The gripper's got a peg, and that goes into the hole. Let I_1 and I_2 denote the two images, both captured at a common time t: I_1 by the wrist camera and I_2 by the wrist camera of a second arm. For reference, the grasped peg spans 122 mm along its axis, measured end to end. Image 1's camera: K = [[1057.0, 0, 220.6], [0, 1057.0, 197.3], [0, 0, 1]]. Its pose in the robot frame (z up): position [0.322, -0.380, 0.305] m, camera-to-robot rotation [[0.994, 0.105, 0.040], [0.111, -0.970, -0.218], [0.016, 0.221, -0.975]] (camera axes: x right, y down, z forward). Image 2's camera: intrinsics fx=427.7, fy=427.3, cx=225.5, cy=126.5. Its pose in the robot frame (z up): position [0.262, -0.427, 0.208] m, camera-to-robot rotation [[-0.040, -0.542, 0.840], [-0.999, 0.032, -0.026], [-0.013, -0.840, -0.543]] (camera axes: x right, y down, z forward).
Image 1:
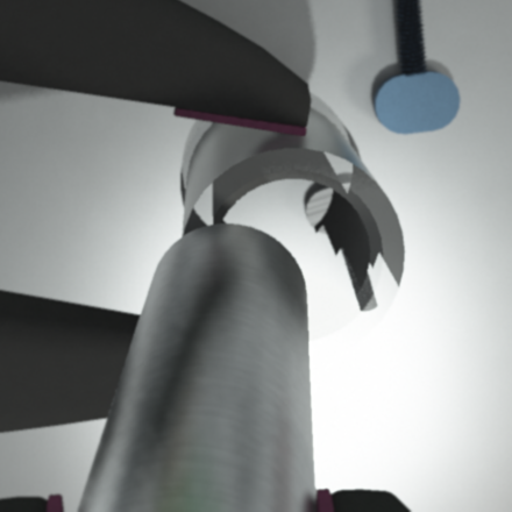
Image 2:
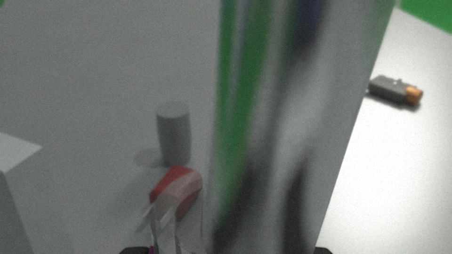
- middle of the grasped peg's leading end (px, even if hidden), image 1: (229,293)
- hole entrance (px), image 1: (292,258)
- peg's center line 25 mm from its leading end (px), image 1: (220,358)
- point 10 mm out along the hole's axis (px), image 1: (297,276)
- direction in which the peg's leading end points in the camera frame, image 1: [0.06, -0.31, 0.95]
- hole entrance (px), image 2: (225,212)
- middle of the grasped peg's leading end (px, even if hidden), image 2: (256,238)
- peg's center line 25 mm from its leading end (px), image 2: (272,158)
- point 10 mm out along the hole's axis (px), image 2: (225,183)
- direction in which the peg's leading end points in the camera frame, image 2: [-0.09, 0.80, 0.59]
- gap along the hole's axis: 1.4 mm
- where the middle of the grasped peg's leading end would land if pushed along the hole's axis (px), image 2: (256,242)
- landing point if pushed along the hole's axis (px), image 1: (229,290)
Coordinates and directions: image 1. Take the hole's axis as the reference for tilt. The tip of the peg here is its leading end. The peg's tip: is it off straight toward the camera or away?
Toward, by 4°.
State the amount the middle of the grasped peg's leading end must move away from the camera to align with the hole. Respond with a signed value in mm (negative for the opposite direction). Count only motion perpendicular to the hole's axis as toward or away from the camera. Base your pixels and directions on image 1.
-3.8
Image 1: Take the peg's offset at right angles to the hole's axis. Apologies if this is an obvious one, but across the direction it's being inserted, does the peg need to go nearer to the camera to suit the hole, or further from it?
nearer
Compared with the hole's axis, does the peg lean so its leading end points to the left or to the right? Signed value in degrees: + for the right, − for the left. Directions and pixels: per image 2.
-5
